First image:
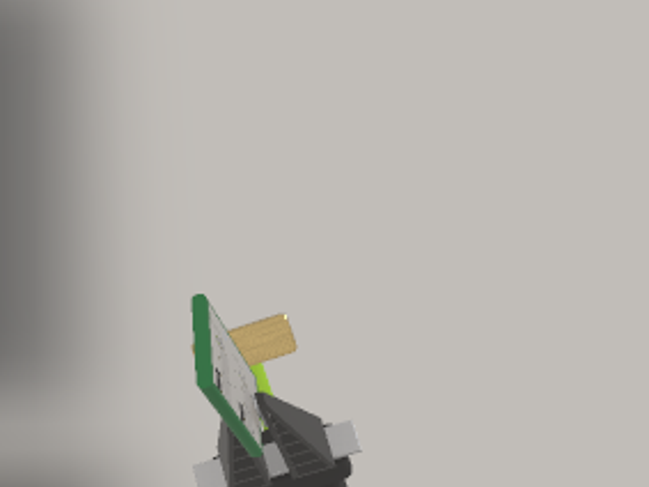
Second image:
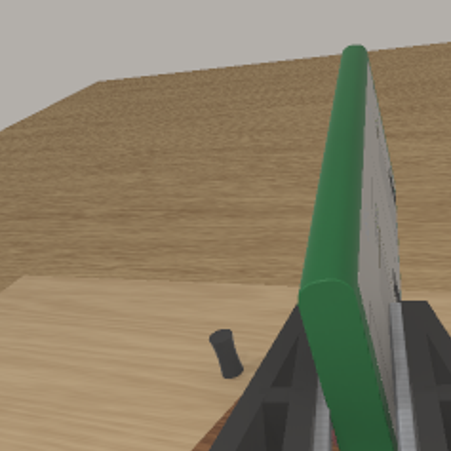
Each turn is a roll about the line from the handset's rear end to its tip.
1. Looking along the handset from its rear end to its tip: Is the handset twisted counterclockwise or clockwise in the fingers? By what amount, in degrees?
counterclockwise, 11 degrees

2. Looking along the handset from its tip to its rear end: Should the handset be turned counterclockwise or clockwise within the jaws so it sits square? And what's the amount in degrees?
counterclockwise, 11 degrees

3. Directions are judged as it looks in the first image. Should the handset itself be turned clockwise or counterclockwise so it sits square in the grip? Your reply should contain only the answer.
counterclockwise

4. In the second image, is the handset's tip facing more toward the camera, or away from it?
away
